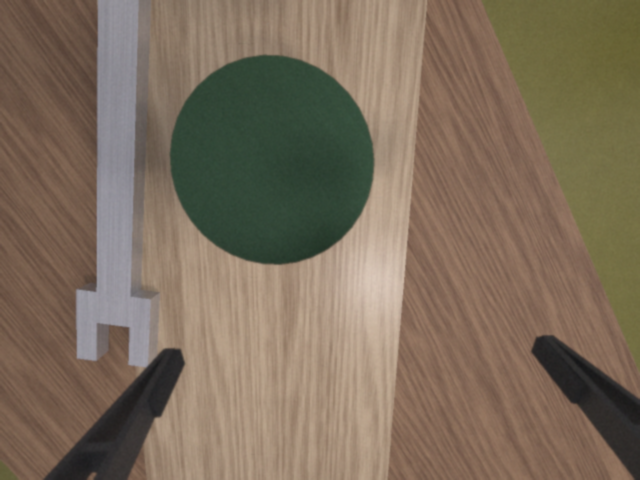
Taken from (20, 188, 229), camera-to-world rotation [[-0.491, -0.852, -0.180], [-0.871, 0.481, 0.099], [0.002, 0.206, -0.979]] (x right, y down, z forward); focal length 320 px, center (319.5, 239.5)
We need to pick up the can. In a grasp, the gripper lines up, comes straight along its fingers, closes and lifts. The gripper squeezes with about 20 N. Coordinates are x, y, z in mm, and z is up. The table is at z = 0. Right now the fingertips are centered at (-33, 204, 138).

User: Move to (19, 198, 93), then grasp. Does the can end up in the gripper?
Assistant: Yes.
